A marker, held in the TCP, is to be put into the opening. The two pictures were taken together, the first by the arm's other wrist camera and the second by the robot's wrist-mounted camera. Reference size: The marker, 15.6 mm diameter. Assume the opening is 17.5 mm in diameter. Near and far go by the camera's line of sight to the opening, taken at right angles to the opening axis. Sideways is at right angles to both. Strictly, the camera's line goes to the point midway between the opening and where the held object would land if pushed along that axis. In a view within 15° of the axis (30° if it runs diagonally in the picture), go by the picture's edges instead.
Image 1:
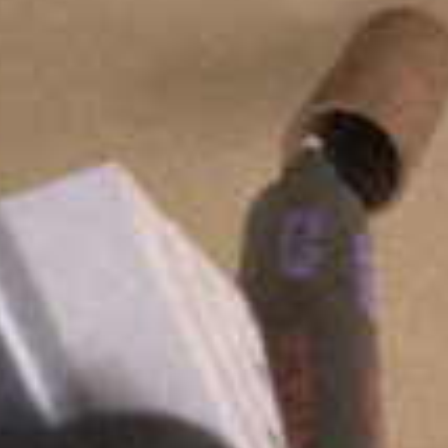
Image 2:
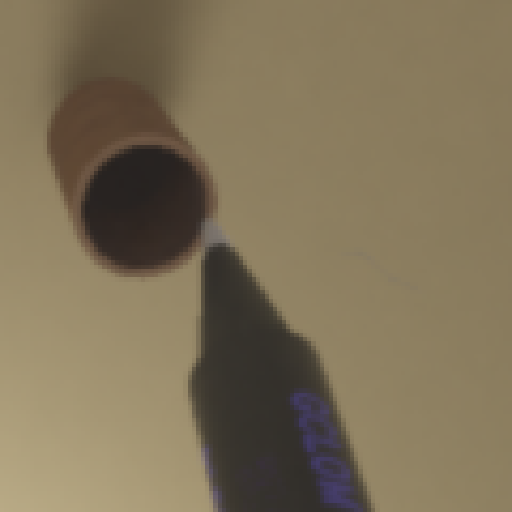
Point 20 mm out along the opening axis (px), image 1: (307, 223)
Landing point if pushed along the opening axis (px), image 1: (325, 118)
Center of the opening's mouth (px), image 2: (144, 208)
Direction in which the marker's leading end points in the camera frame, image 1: [-0.05, -0.45, 0.89]

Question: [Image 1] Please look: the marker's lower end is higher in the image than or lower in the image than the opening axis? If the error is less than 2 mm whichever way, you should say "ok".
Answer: Higher
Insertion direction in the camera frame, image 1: [0.21, -0.51, 0.83]

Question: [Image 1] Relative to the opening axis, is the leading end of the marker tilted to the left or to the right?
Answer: Left

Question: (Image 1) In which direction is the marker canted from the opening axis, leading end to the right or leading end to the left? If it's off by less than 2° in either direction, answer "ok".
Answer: Left
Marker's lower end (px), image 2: (209, 223)
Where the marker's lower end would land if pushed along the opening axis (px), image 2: (198, 207)
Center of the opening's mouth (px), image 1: (343, 163)
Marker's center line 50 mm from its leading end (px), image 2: (280, 469)
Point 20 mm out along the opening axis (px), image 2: (166, 249)
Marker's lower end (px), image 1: (310, 141)
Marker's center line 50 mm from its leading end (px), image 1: (305, 286)

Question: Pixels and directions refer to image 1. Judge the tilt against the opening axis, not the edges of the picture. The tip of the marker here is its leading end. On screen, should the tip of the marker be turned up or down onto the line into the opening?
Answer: up

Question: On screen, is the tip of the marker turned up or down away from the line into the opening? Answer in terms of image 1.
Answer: down

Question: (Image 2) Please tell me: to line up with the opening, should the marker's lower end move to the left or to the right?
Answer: Left

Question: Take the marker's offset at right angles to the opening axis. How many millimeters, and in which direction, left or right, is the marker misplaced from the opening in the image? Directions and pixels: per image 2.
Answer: 6.3 mm, right
